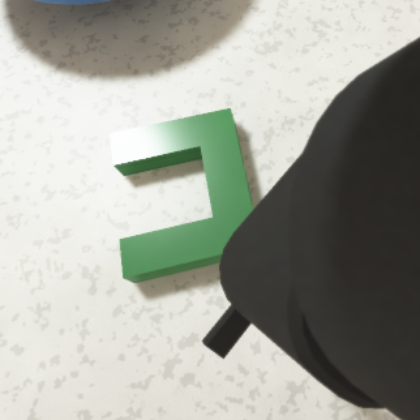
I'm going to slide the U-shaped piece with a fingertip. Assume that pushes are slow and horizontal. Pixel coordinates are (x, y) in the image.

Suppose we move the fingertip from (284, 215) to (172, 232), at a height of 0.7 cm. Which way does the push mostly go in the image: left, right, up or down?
left

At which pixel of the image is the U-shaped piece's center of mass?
(195, 188)

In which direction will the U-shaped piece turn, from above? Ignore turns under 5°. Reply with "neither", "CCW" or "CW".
CW
